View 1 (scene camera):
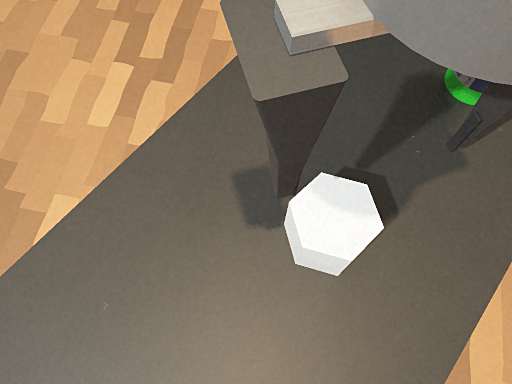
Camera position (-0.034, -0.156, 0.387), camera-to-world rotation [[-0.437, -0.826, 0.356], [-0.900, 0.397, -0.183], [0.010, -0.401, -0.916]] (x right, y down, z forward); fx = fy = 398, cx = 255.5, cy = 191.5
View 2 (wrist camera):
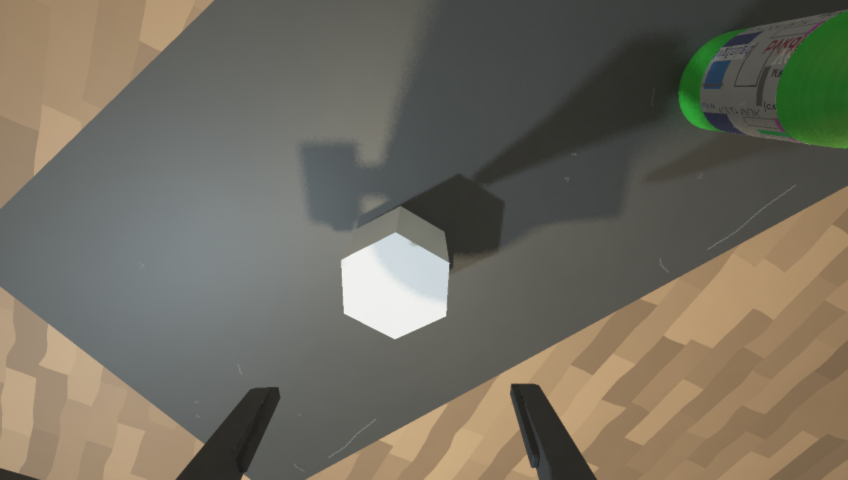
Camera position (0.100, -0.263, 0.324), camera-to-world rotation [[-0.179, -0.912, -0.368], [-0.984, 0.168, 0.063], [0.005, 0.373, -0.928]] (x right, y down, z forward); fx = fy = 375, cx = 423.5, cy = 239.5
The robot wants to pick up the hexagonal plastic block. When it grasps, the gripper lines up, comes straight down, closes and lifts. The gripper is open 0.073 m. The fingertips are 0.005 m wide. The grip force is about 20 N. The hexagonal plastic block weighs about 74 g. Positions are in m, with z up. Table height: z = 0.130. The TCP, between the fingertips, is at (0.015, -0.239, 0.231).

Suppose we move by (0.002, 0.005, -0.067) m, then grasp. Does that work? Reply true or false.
true

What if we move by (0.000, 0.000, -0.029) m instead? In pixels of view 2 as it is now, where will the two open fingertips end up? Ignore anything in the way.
(306, 336) and (494, 333)

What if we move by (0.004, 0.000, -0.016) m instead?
(292, 348) and (499, 345)

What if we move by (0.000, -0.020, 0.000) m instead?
(342, 382) and (575, 378)

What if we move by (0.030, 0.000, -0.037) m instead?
(288, 258) and (481, 255)
